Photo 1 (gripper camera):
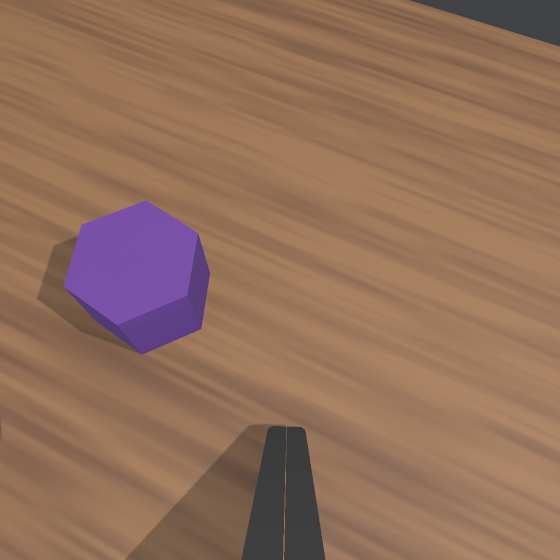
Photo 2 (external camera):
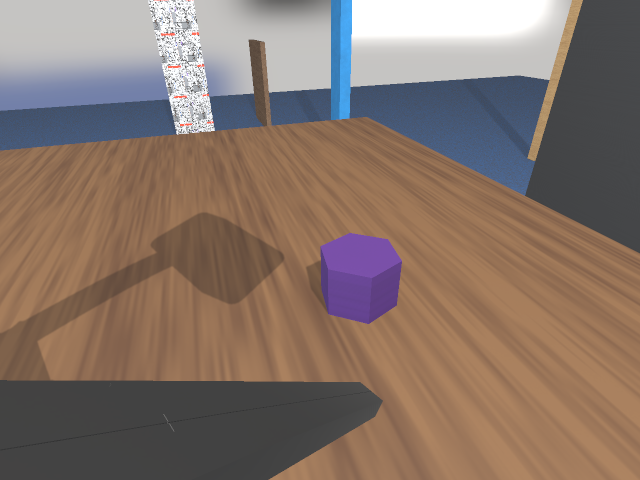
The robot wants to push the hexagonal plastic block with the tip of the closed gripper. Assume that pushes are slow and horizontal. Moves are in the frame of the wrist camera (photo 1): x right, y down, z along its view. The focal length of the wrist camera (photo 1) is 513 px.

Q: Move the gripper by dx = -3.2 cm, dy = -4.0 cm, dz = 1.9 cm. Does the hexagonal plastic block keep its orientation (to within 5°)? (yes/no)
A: no
